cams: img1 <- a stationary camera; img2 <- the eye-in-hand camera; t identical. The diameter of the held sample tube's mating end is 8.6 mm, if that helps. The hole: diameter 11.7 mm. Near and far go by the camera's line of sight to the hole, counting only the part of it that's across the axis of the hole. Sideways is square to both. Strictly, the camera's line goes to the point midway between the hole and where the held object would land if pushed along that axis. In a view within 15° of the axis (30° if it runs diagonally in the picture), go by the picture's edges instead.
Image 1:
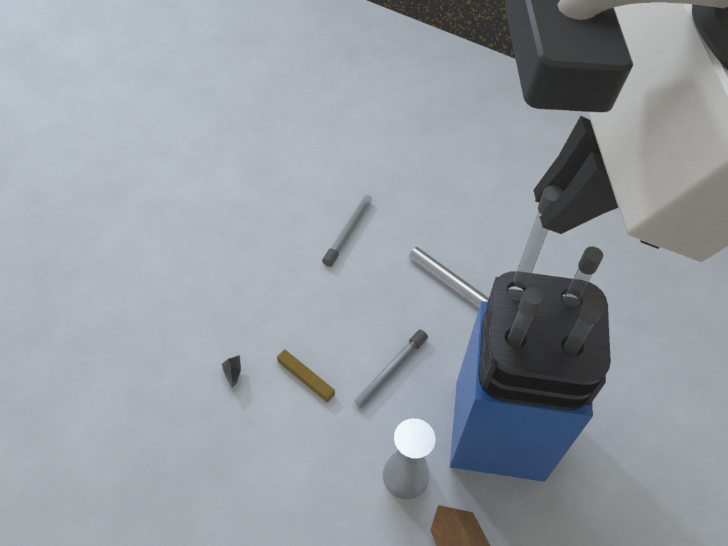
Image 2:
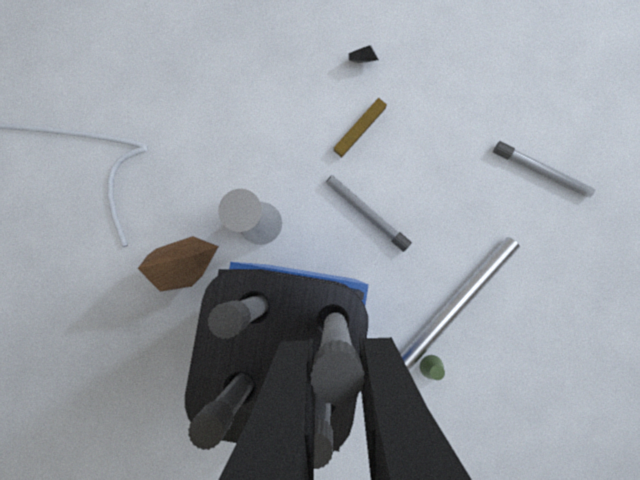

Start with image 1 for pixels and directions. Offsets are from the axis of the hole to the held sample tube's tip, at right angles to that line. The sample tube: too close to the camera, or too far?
Too far
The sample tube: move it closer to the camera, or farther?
Closer
